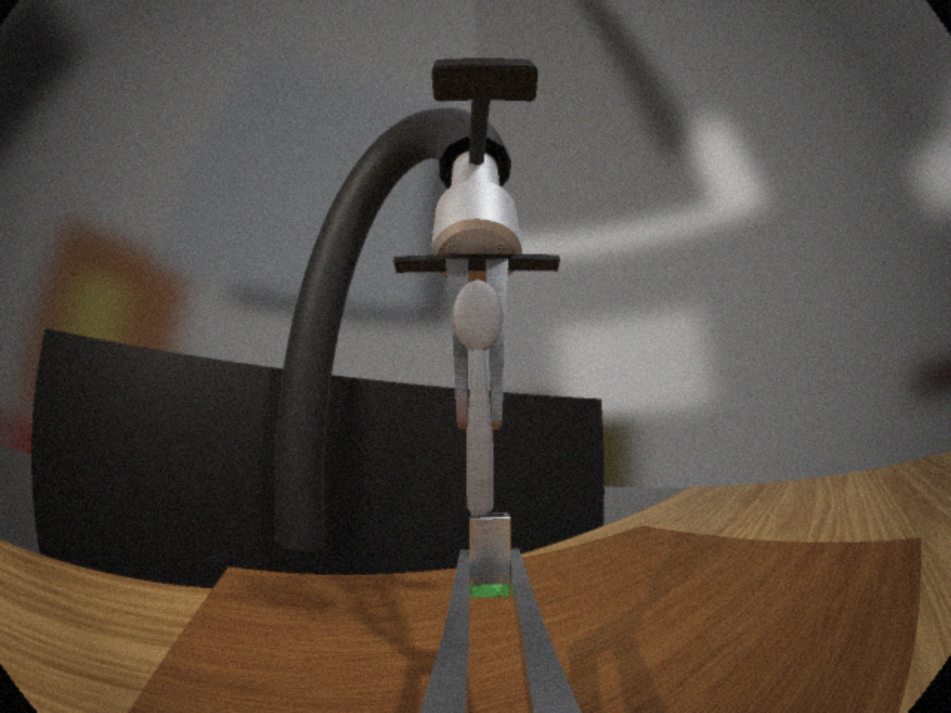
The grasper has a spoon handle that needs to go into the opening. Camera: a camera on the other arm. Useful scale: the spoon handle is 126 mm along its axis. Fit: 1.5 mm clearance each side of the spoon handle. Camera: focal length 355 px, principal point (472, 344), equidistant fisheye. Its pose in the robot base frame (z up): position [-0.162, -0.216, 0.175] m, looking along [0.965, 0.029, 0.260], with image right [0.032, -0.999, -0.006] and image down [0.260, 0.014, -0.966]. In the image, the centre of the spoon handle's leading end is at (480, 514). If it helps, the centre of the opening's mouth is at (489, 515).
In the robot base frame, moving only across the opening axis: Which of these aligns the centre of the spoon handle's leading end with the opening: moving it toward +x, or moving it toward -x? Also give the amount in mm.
Can't tell exactly from this view: probably between 5.0 mm -x and 11.0 mm +x. I'd look again from closer, or from another side.

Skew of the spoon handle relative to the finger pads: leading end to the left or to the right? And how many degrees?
0°

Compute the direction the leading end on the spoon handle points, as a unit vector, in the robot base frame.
[-0.01, 0.00, -1.00]

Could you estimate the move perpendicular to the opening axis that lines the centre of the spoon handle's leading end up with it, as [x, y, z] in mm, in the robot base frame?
[-0.5, -4.7, 0.0]

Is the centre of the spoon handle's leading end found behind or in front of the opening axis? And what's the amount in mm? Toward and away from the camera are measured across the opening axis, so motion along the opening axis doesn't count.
Hard to tell from this view: probably between 11.0 mm in front and 5.0 mm behind. I'd look again from closer, or from another side.

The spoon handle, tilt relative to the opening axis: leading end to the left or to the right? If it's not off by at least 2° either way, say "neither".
neither

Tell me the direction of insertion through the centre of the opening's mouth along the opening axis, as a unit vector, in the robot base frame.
[-0.01, 0.00, -1.00]

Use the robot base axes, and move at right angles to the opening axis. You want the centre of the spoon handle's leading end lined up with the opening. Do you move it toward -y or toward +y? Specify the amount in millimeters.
4.7 mm -y
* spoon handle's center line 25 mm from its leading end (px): (479, 466)

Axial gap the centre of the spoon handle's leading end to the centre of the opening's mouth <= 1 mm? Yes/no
yes
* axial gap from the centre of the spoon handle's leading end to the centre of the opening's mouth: 0.2 mm
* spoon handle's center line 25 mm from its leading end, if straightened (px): (479, 466)
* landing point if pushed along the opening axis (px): (480, 515)
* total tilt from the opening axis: 0°
